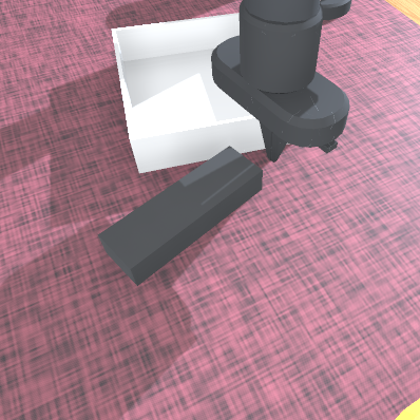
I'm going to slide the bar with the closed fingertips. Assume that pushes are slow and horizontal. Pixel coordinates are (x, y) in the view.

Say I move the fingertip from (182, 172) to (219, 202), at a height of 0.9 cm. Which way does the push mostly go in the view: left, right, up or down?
right

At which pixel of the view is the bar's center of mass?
(187, 210)

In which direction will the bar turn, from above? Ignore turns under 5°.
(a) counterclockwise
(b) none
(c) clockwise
c
